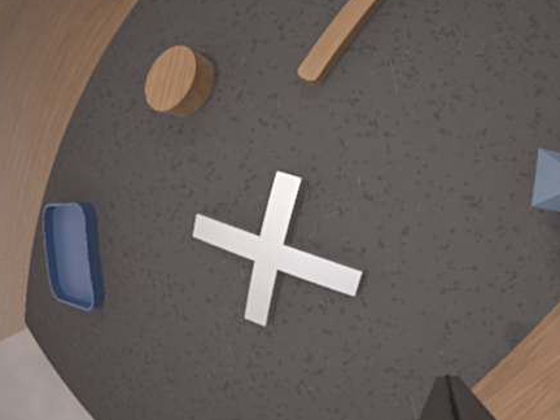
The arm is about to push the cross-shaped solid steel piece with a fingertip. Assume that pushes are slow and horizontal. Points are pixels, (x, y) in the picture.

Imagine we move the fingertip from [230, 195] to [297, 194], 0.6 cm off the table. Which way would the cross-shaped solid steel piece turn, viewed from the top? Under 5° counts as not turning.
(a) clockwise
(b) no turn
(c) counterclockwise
a
